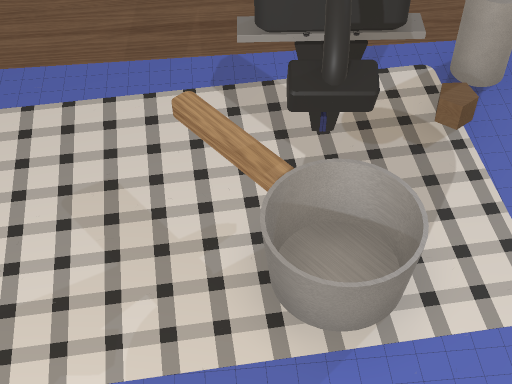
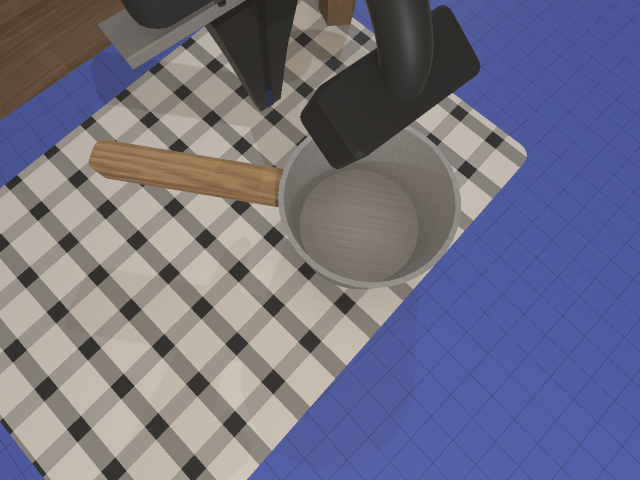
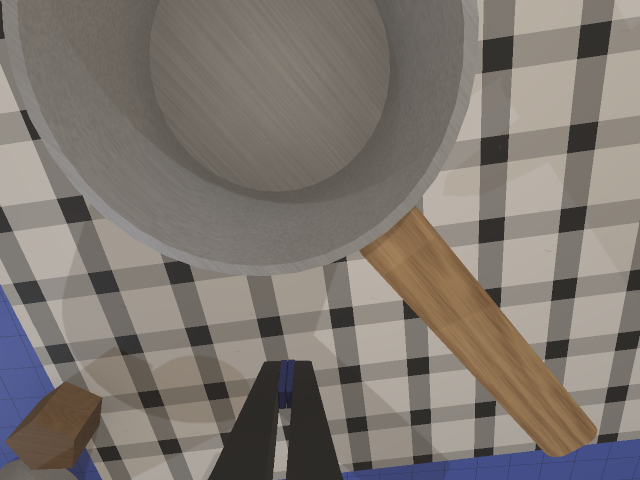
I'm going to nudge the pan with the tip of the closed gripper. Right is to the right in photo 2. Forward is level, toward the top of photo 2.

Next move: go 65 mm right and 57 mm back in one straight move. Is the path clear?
No.
